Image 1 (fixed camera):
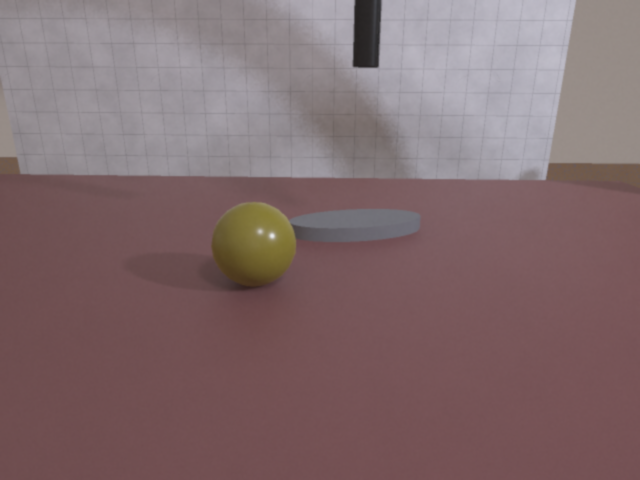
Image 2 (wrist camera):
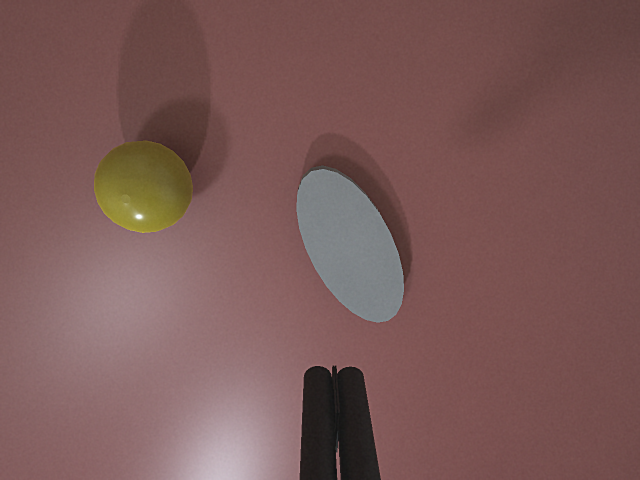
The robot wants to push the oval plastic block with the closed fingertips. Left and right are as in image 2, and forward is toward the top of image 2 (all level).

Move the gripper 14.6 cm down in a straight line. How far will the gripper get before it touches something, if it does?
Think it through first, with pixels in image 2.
Path of the gripper's tip: [333, 383] to [325, 253]
Height above the table: 14.6 cm to 0.0 cm
After 13.4 cm, a finger hits the oval plastic block at [309, 257].
Answer: About 13.4 cm
